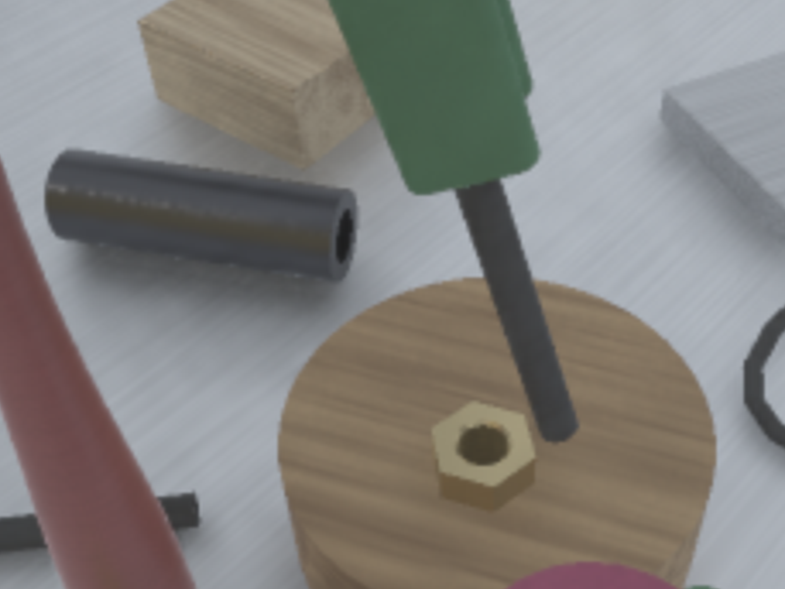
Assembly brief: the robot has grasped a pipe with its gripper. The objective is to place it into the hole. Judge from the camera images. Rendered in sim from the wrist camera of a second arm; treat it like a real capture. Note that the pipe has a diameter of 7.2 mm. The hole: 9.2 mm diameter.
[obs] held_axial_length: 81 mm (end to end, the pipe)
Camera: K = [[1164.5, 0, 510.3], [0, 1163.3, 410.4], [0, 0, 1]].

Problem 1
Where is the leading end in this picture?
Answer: (559, 428)
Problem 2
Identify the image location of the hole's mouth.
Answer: (483, 442)
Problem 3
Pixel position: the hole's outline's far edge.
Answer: (484, 422)
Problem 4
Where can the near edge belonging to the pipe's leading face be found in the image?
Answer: (558, 442)
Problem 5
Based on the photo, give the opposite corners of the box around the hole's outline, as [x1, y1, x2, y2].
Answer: [457, 422, 508, 463]
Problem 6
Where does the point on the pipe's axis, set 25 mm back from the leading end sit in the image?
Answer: (523, 323)
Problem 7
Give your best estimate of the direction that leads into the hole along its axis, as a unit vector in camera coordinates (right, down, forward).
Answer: [-0.02, 0.64, 0.77]
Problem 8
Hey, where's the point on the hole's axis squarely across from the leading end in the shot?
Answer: (483, 428)
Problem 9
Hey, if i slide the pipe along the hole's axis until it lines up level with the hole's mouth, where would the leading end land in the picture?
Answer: (557, 442)
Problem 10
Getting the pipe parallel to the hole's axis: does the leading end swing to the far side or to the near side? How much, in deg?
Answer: 6 deg to the far side
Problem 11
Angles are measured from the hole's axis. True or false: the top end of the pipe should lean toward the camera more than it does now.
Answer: True
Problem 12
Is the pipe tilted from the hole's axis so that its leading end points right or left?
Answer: Right
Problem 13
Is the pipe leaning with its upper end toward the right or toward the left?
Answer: Its upper end is leaning toward the left.
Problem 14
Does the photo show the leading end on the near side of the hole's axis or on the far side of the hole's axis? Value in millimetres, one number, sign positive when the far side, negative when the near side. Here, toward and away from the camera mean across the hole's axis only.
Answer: +0.8
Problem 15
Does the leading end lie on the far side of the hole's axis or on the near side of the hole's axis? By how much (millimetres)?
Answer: 0.8 mm to the far side
